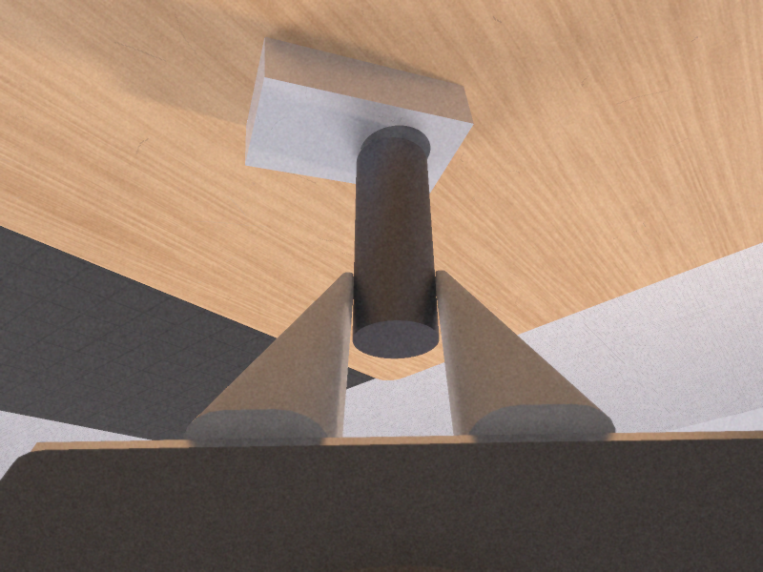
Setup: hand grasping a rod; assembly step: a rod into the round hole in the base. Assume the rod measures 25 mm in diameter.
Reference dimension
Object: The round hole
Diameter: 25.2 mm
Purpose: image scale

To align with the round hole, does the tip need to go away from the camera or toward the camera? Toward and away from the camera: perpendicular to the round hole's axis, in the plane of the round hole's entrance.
Toward
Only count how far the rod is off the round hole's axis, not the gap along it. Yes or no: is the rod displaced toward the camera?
No
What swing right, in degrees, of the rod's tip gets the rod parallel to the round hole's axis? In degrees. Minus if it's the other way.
-5
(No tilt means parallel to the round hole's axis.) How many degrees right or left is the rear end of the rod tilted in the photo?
5° left.
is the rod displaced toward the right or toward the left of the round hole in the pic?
toward the left
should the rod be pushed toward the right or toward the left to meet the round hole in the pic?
toward the right
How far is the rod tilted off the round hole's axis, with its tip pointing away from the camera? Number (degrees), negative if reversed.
1
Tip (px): (391, 163)
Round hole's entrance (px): (395, 152)
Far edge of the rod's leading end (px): (395, 187)
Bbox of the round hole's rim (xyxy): [359, 125, 430, 177]
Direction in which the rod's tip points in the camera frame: [-0.01, -0.85, 0.52]
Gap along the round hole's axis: 3.5 mm
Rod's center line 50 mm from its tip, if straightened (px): (410, 284)
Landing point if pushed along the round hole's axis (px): (390, 156)
